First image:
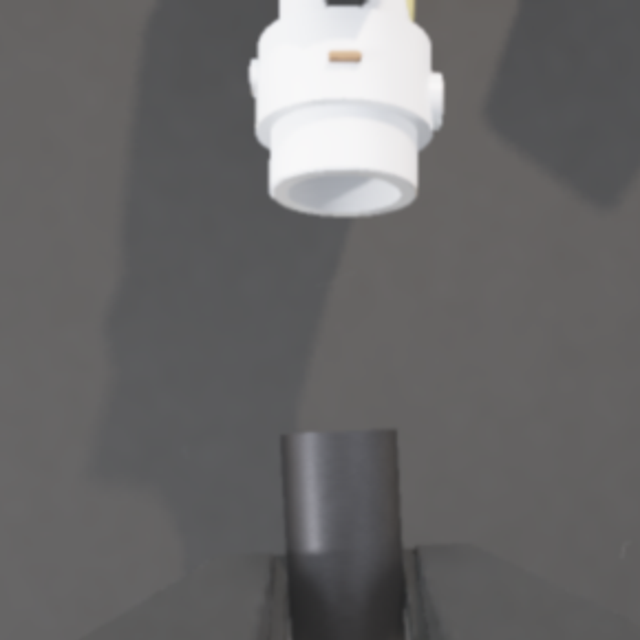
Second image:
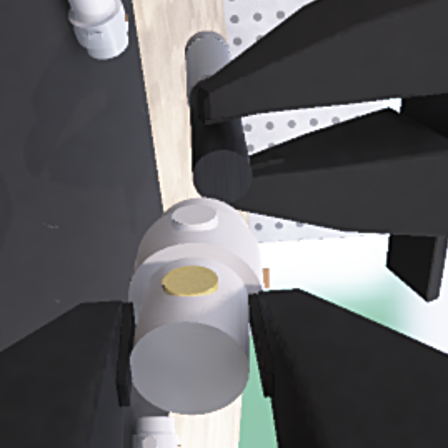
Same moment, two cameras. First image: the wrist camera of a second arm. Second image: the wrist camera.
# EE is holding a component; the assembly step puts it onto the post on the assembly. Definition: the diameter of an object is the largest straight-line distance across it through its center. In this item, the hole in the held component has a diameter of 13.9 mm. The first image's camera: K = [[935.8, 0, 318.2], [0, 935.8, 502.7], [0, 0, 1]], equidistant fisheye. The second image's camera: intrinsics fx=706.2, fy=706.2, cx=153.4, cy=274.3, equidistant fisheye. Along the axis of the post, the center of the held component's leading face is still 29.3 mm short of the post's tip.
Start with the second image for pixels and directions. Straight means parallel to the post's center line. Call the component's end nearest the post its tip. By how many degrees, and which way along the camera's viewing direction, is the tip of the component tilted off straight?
3.8° away from the camera
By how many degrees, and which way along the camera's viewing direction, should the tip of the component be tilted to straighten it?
3.8° toward the camera
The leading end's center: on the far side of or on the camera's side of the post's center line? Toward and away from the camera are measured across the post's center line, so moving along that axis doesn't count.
camera's side
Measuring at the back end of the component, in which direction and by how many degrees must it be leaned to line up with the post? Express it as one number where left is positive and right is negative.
-3.8°
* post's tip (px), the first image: [338, 432]
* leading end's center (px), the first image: [343, 194]
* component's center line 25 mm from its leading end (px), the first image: [345, 19]
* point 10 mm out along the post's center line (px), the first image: [333, 345]
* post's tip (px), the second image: [222, 177]
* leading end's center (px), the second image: [201, 241]
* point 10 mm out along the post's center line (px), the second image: [224, 199]
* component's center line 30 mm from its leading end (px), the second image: [192, 338]
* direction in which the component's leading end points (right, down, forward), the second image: [0.10, -0.52, 0.85]
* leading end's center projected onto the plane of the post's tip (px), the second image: [198, 169]
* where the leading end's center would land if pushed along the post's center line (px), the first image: [356, 431]
